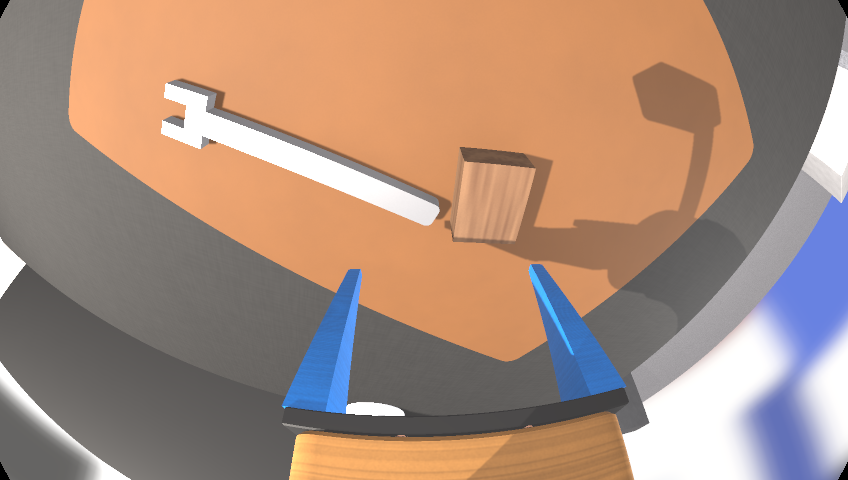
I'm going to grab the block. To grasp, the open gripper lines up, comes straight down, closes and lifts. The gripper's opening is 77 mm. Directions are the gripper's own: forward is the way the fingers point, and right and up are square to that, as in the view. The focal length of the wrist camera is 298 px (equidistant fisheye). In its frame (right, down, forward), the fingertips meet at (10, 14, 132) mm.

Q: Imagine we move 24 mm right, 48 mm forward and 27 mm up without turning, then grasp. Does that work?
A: Yes
